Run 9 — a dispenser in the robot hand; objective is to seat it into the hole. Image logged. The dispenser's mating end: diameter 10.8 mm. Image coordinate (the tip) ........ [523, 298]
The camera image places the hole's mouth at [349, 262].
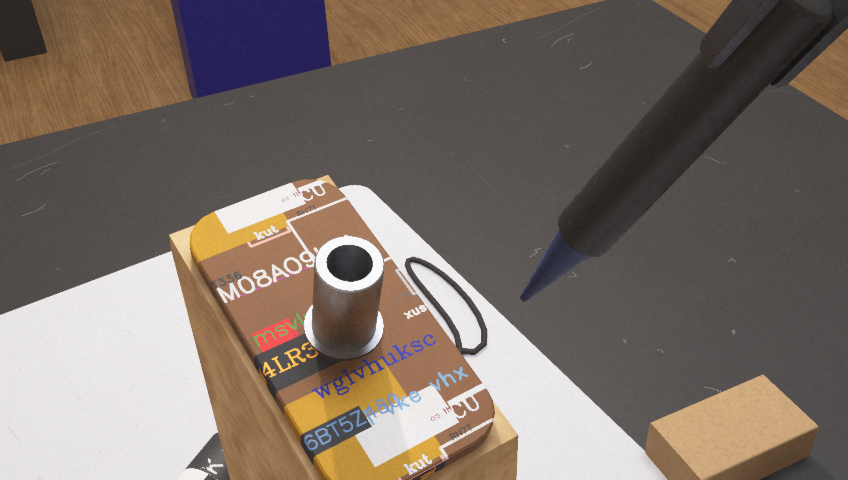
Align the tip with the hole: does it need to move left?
yes
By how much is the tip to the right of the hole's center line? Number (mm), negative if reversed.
45
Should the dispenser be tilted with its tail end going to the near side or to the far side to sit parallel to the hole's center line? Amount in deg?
near side, 4°
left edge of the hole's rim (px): [326, 257]
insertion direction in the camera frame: [-0.12, 0.62, 0.78]
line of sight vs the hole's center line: 37°
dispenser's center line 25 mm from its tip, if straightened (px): [545, 236]
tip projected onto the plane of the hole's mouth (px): [523, 299]
